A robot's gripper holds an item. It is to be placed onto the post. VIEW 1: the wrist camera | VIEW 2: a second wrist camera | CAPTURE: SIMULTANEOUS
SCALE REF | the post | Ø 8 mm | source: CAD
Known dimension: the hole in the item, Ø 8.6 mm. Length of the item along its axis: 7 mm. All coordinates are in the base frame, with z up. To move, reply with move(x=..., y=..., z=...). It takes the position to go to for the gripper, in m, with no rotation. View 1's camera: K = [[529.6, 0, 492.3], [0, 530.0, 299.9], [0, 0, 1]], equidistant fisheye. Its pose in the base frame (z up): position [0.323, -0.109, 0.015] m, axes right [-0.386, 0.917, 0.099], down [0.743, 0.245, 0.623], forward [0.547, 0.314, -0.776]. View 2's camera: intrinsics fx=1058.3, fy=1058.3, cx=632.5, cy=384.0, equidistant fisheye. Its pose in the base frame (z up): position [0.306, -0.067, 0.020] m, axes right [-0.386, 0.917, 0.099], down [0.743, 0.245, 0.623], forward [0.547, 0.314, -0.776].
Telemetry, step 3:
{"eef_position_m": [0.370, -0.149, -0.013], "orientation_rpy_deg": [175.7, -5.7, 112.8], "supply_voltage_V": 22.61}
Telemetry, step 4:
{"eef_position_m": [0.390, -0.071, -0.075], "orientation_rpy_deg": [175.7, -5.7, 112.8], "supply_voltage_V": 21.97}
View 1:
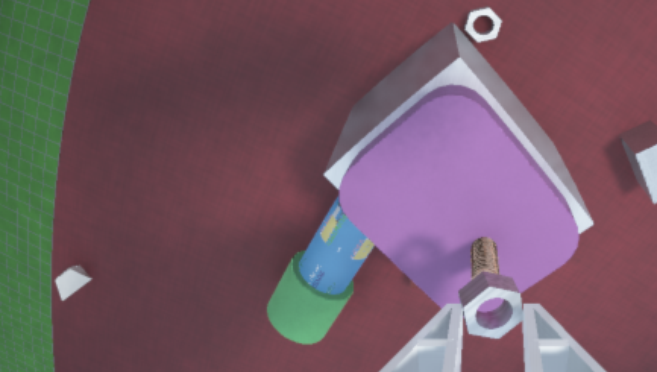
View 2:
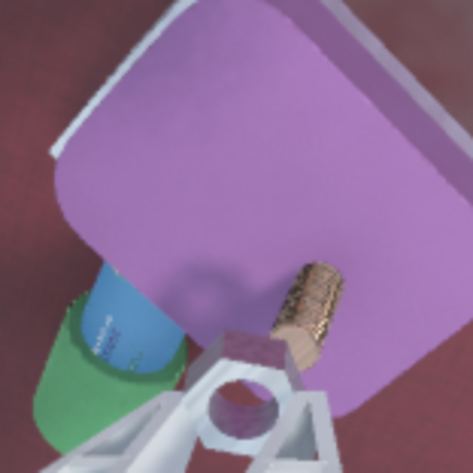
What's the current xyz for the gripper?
[0.390, -0.071, -0.075]
